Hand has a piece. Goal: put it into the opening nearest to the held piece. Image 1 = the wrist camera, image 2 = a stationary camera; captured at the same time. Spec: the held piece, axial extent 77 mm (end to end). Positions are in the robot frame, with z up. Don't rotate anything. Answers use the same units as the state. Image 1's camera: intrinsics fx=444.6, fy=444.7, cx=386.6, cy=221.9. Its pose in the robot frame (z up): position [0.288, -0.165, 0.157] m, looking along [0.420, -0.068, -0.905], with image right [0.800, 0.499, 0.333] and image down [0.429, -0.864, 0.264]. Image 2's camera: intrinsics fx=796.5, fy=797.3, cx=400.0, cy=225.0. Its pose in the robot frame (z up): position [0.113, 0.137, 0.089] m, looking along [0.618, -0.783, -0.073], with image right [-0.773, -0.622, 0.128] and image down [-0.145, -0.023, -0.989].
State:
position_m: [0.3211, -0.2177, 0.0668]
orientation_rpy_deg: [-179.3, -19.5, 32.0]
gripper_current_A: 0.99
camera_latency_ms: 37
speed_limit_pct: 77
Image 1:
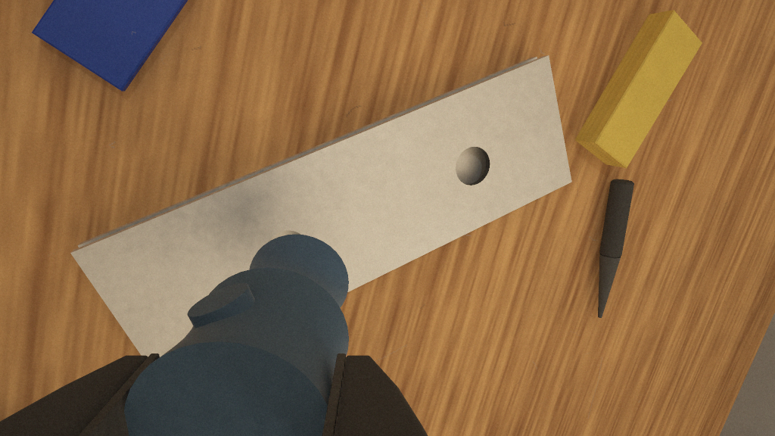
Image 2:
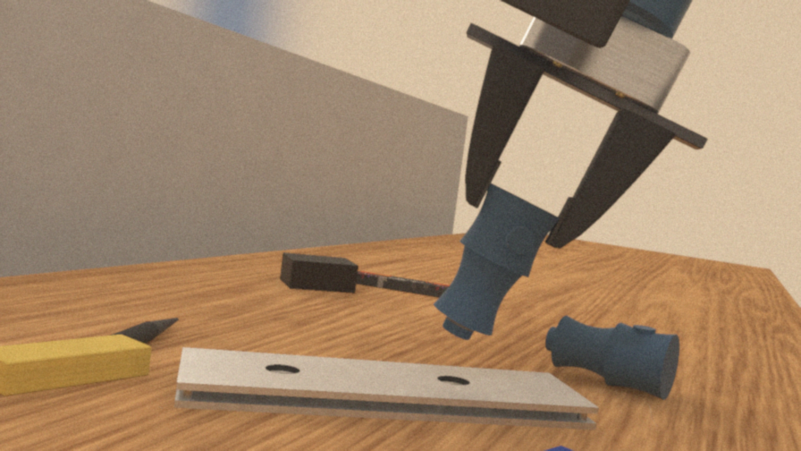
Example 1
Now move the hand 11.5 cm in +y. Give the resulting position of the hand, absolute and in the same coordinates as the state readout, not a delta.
[0.3211, -0.1027, 0.0668]
